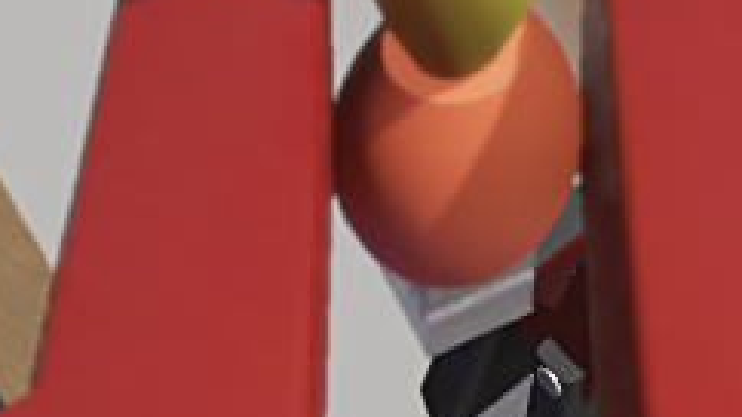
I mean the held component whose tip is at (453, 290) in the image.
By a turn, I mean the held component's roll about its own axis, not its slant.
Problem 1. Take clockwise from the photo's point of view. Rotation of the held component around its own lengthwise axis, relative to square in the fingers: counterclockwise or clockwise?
counterclockwise
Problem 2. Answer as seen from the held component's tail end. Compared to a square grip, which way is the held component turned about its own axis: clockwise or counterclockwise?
counterclockwise
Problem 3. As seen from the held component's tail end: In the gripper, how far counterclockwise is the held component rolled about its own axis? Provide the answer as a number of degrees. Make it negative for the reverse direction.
+25.9
